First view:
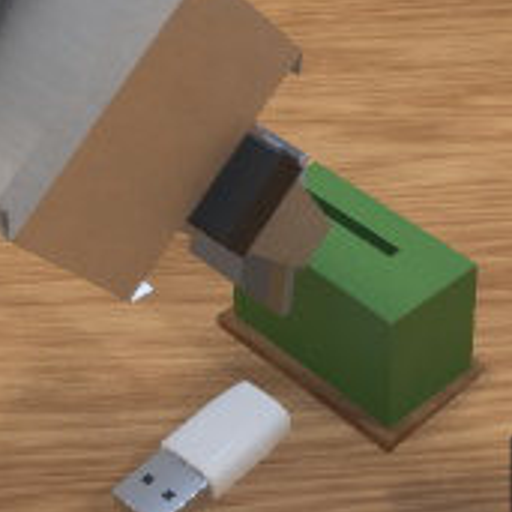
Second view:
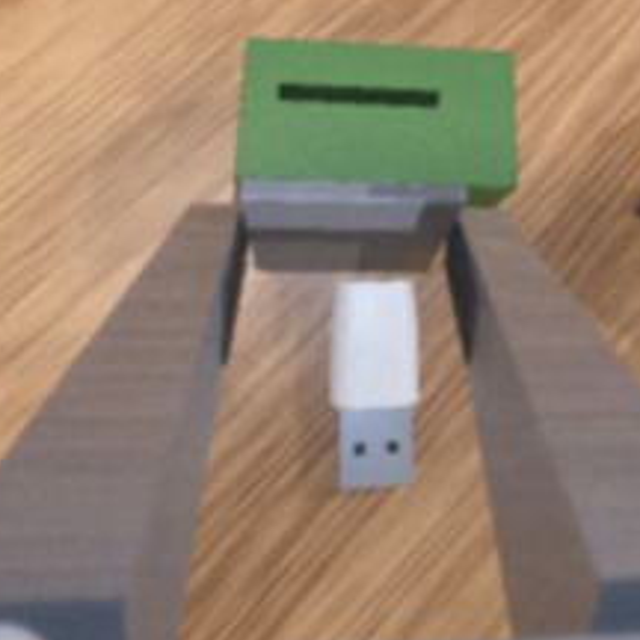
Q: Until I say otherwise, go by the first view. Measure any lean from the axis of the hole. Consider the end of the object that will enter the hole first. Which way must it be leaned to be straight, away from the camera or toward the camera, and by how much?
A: Away from the camera, 6°
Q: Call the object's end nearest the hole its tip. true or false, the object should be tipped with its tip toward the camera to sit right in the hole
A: false
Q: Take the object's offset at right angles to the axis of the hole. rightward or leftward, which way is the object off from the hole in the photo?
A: leftward
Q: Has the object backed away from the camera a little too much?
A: No
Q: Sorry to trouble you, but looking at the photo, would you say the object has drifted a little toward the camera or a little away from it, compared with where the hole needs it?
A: toward
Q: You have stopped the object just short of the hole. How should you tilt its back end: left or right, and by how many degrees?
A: Left, 7°
